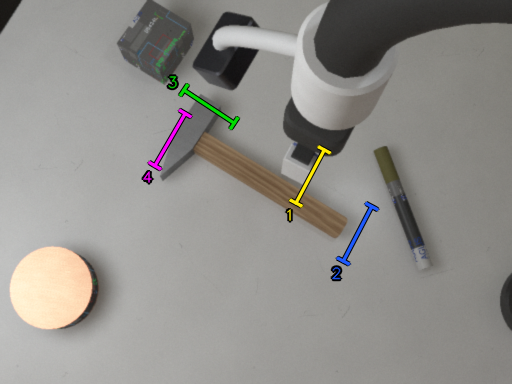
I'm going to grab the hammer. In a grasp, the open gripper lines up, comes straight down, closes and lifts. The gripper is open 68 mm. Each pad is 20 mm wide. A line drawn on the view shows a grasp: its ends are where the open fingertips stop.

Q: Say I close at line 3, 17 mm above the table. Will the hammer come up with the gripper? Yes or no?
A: Yes
